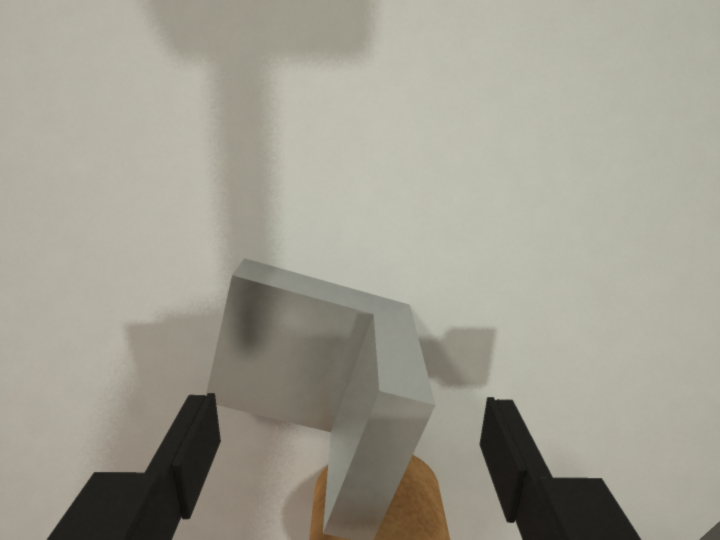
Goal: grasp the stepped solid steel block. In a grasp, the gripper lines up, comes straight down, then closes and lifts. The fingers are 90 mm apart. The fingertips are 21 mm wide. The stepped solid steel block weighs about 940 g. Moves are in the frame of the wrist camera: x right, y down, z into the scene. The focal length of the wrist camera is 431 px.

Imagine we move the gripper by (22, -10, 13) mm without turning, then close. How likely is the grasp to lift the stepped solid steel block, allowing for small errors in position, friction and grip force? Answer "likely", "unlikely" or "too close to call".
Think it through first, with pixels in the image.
Open fingertips: (289, 379) and (531, 382)
Their height above the table: 29 mm
Way in: clear.
The fingers overlap it by 35 mm from their tips.
Width at the pads: 22 mm
Once gripped, the pads press on it head-on.
Weight: about 940 g
Center of mass: (330, 376), 19 mm horizontally from the middle of where it's gripped
The pads can hold that.
Answer: likely
